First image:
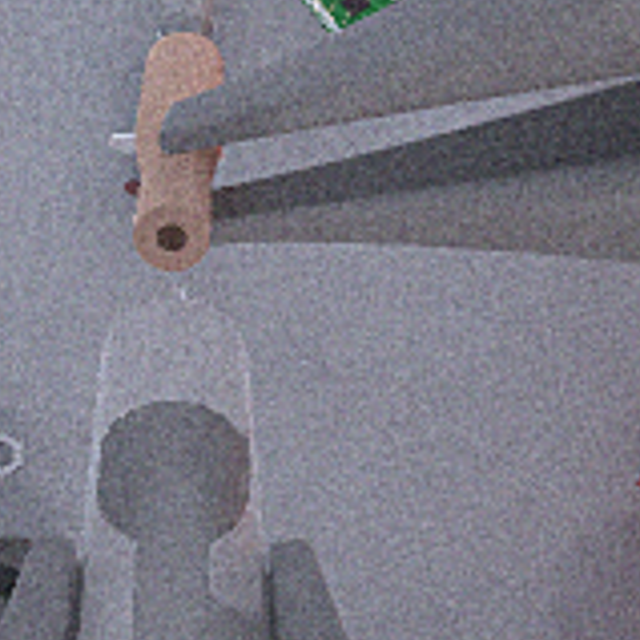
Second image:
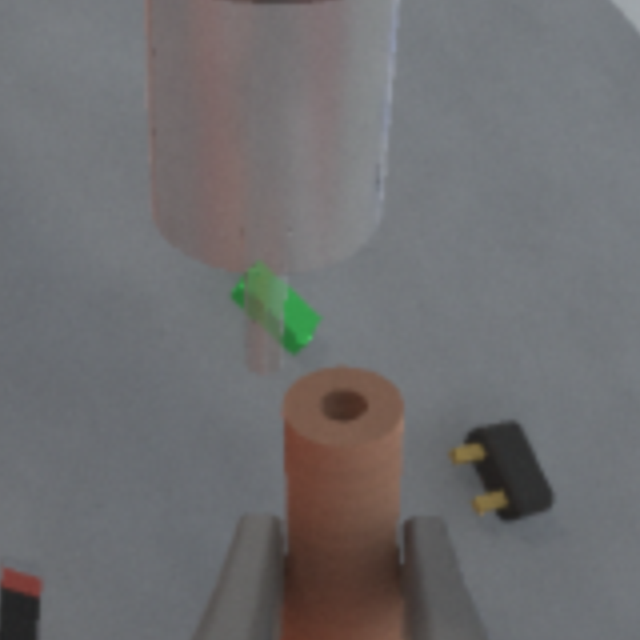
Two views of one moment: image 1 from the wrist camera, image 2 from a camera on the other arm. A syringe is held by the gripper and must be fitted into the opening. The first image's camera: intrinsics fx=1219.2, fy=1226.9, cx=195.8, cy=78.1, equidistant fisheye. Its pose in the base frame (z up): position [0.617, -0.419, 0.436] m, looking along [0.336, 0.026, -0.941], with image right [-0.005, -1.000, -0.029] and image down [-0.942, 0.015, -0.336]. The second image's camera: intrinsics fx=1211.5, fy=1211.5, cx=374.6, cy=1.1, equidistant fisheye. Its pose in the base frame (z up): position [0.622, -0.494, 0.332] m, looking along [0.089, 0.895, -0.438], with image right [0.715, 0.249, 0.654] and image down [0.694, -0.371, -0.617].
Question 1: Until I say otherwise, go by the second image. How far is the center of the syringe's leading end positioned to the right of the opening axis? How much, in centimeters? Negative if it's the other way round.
-0.74
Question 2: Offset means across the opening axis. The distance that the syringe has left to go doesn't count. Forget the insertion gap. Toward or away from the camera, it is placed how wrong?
Too far away from the camera
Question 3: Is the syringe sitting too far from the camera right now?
Yes
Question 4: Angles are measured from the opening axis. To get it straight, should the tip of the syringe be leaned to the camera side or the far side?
Lean it 3° to the camera side.
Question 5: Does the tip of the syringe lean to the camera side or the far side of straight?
It leans to the far side, by 3°.
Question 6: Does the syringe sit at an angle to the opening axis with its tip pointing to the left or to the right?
left
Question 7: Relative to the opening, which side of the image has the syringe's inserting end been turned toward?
Left
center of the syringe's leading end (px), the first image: (174, 295)
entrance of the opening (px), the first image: (171, 238)
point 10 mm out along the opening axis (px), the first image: (169, 272)
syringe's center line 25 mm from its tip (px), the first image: (173, 386)
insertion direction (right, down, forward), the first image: [0.02, -0.37, 0.93]
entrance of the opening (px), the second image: (343, 405)
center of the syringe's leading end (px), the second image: (263, 363)
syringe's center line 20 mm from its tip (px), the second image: (266, 190)
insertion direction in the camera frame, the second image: [-0.02, 0.92, 0.39]
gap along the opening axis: 0.37 cm
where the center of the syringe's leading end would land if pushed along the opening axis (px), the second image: (265, 392)
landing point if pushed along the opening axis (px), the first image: (175, 282)
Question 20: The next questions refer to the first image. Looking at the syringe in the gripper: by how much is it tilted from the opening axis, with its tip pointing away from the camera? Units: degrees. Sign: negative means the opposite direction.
+3
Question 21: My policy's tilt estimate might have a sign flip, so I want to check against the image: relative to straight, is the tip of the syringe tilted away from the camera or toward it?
The tip is tilted away from the camera.
